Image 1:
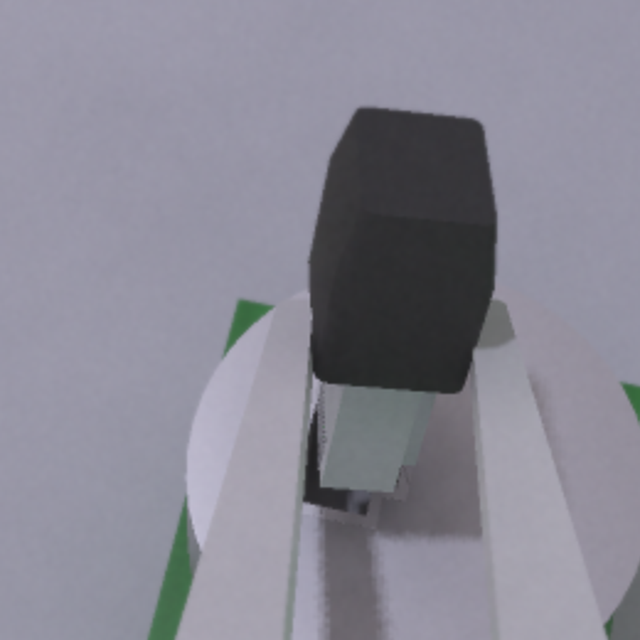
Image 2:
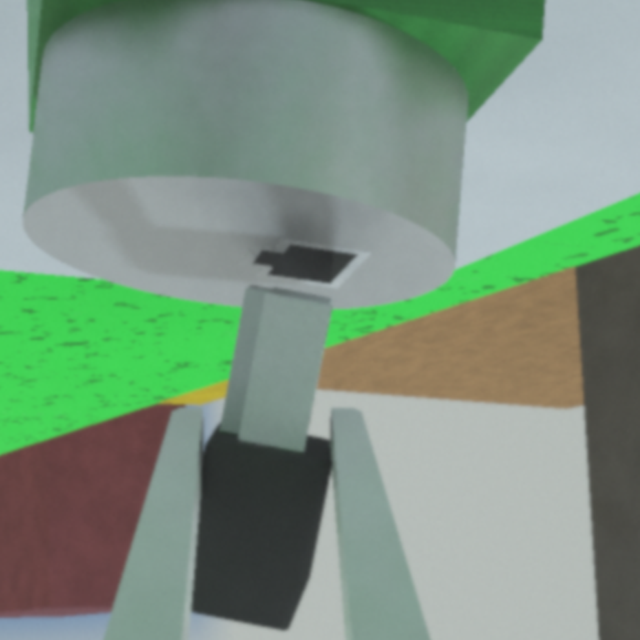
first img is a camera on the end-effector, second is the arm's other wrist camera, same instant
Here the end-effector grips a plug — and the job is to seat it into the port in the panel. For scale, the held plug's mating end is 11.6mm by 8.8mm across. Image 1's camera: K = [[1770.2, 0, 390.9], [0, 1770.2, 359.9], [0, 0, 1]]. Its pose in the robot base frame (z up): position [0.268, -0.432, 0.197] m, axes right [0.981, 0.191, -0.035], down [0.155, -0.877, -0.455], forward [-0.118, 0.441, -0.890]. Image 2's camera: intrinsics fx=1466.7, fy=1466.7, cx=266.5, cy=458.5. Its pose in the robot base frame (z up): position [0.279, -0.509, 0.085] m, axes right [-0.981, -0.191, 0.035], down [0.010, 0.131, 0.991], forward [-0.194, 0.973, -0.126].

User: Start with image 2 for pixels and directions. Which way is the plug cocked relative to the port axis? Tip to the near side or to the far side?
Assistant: Near side
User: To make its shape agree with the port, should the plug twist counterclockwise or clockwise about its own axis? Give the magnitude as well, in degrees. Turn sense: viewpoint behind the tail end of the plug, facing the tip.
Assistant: Clockwise, 12°
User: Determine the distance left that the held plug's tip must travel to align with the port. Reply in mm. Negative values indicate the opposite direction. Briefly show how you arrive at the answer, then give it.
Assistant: Tip at [301, 295], port at [311, 264]
Gap along the axis ≈ 3.5 mm
Pushed straight in, it lands at [304, 261]
Its miss has a component of 7.2 px left
Scale that way ≈ 9.83 px/mm
Offset = 7.2 / 9.83 = 0.7 mm
Answer: -0.7
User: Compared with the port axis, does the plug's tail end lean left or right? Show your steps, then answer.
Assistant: Tip at [301, 295]
30 mm back along its center line: [247, 578]
If it were straight, that would be at [273, 591]
The difference has a component of 28.2 px left
At about 9.86 px/mm, that's 28.2 / 9.86 = 2.9 mm
Its tail end leans asin(2.9 / 30) = 6° that way, so its tip points right
Answer: Left
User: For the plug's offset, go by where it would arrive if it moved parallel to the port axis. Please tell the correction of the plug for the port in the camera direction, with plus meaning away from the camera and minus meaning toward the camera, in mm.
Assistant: +0.7 mm
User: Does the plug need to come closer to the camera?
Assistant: No.
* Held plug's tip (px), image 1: [353, 442]
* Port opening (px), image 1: [342, 449]
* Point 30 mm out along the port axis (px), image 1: [369, 301]
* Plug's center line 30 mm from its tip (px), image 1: [417, 192]
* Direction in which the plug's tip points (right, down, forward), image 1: [-0.18, 0.69, 0.70]
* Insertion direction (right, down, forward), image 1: [-0.09, 0.43, 0.90]
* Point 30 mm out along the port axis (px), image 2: [283, 557]
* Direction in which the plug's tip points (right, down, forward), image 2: [0.18, -0.97, -0.18]
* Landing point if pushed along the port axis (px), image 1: [350, 457]
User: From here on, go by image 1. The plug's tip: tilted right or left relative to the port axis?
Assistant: Left
